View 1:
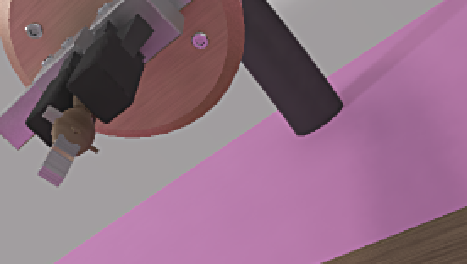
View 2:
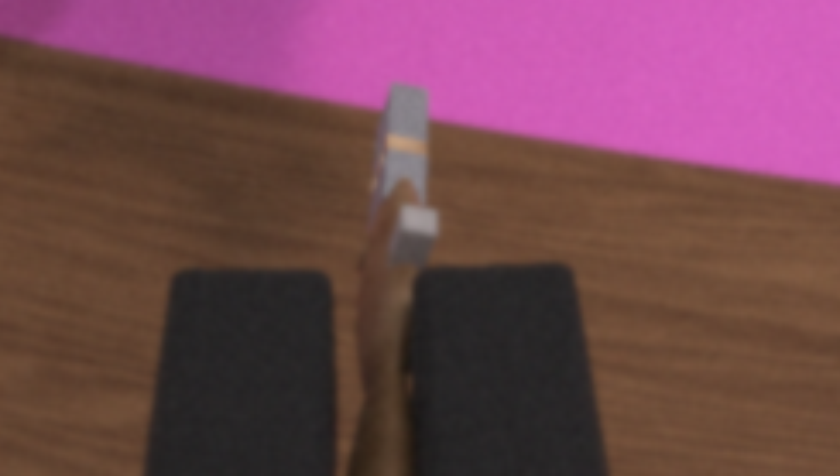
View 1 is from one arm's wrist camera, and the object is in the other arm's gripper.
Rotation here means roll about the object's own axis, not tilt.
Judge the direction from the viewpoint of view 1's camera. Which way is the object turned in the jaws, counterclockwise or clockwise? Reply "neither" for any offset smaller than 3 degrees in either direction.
counterclockwise

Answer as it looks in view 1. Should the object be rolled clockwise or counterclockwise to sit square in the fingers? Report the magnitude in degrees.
clockwise, 13.5 degrees

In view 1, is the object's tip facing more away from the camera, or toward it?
toward

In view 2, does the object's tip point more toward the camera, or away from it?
away
